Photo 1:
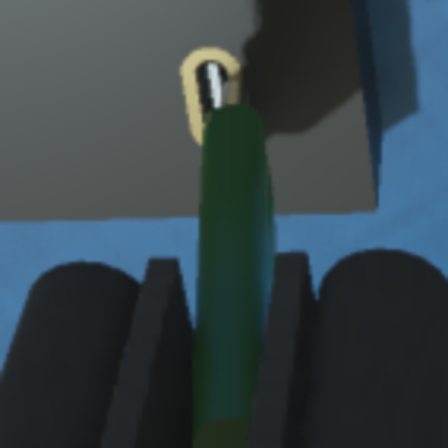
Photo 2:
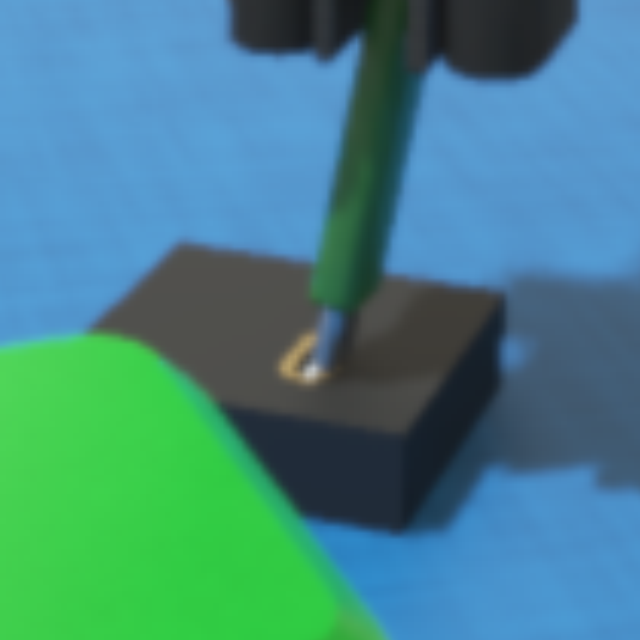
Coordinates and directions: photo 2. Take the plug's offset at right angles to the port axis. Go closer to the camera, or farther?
Farther.
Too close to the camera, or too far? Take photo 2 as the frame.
Too close.
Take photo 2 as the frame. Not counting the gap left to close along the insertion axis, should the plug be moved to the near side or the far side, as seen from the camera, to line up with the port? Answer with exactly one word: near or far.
far
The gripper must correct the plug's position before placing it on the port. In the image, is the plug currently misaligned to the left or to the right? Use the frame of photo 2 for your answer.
To the right
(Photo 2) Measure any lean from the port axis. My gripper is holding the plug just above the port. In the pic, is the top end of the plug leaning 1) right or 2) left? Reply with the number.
1
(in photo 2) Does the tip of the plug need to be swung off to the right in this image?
Yes.
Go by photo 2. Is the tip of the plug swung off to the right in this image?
No.
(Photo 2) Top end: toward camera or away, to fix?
toward
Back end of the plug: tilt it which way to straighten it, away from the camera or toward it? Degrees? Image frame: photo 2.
Toward the camera, 5°
